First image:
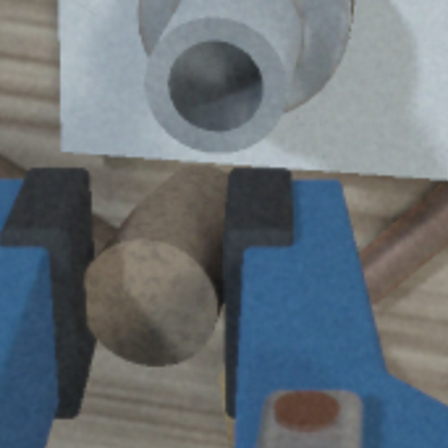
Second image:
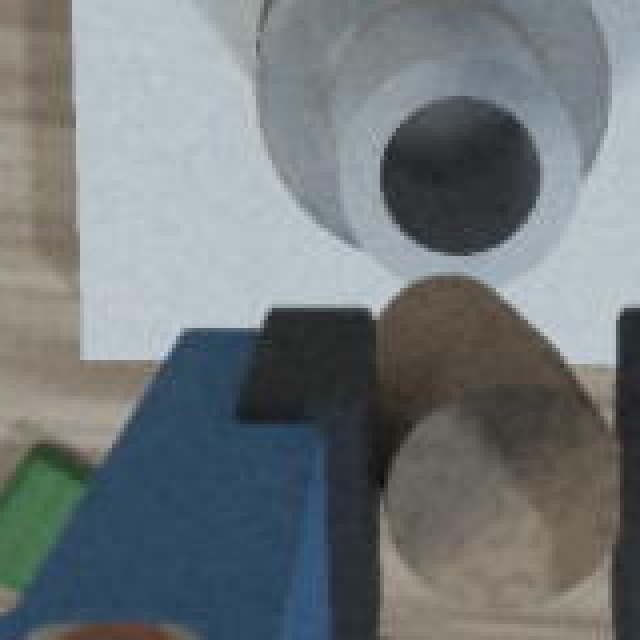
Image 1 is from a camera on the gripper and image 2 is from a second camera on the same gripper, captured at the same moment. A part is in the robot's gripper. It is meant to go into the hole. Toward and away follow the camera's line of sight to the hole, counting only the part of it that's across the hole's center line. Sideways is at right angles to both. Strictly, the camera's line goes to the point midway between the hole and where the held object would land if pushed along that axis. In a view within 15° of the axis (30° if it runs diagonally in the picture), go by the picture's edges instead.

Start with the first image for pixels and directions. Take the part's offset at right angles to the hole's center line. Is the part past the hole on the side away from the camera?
No
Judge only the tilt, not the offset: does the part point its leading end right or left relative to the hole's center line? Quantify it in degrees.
right, 4°
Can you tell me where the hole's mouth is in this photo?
(215, 86)
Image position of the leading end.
(203, 204)
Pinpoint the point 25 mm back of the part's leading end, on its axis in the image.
(149, 301)
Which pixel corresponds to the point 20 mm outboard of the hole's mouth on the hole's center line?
(195, 136)
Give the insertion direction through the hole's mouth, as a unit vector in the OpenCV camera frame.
[0.09, -0.36, 0.93]
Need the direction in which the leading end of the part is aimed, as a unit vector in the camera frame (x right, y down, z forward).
[0.16, -0.34, 0.93]
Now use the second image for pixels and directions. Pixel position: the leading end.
(445, 345)
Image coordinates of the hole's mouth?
(460, 177)
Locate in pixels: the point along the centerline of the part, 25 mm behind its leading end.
(507, 495)
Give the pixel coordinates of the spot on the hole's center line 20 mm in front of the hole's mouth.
(480, 240)
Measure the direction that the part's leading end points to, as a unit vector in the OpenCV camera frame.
[-0.16, -0.39, 0.91]
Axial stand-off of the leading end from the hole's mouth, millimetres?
43.0 mm
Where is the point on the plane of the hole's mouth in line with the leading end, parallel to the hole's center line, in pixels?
(410, 185)
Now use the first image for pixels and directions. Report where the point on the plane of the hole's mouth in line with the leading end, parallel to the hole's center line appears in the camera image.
(245, 83)
